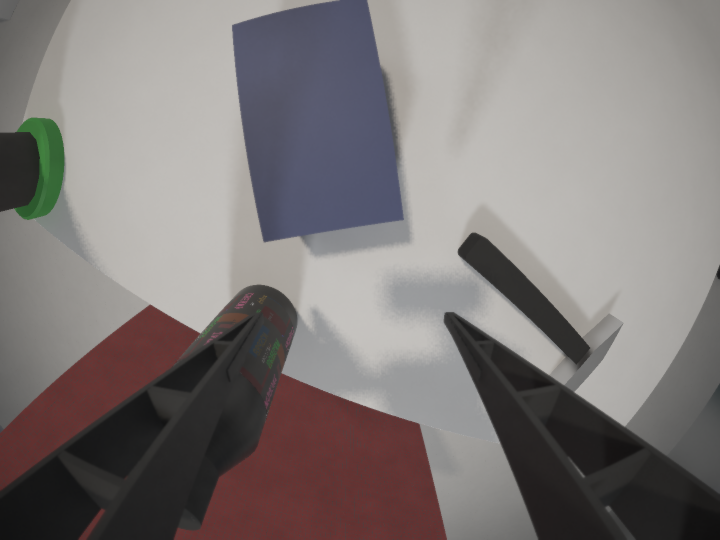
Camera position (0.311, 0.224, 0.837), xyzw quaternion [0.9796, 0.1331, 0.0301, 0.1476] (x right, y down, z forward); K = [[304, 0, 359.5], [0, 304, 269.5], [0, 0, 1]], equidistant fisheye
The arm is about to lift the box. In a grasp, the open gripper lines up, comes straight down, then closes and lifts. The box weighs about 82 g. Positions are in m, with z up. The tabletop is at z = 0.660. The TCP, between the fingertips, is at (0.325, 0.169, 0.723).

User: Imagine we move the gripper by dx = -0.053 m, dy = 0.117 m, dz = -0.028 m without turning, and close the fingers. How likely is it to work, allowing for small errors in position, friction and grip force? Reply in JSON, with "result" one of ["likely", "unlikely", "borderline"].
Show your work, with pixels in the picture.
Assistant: Open fingertips: (235, 48) and (392, 39)
Their height above the table: 0.035 m
Way in: clear.
The fingers overlap it by 0.021 m from their tips.
Width at the pads: 0.058 m
Once gripped, the pads press on it about 5° from head-on.
Weight: about 82 g
Center of mass: (319, 122), 0.044 m horizontally from the middle of where it's gripped
The pads can hold that.
Answer: {"result": "likely"}
